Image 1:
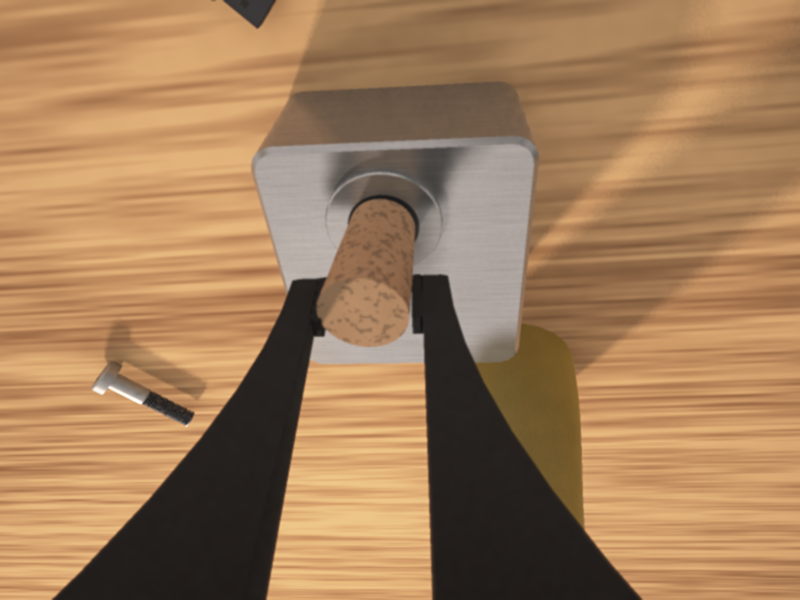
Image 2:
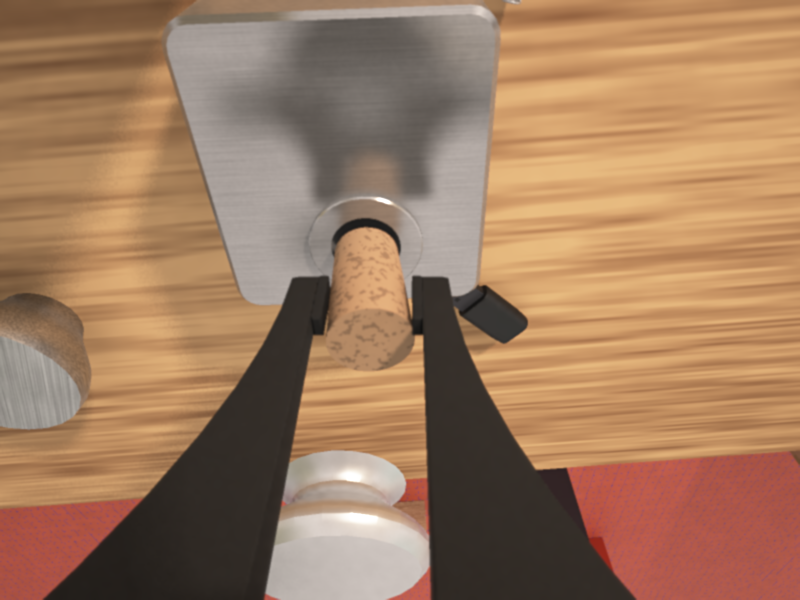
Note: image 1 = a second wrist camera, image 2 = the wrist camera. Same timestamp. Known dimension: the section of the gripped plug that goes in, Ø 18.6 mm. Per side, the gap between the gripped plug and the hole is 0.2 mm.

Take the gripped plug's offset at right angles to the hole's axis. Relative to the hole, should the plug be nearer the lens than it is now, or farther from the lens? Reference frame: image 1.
Farther
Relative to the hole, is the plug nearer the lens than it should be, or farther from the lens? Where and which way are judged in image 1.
Nearer
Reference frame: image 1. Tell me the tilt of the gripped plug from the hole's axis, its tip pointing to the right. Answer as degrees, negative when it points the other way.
2
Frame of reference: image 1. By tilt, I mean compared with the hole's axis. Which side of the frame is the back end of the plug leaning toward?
Left
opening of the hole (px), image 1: [383, 226]
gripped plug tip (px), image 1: [382, 227]
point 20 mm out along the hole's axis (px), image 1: [376, 273]
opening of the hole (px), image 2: [366, 248]
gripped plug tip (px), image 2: [366, 254]
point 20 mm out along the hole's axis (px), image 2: [364, 295]
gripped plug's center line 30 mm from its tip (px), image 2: [370, 331]
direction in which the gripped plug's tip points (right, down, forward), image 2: [-0.09, -0.65, 0.76]
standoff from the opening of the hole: 1.8 mm
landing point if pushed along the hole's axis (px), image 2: [366, 250]
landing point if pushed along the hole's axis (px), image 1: [383, 224]
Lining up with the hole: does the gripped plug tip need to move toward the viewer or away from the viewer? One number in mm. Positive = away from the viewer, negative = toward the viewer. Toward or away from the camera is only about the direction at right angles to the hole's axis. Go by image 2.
-0.8
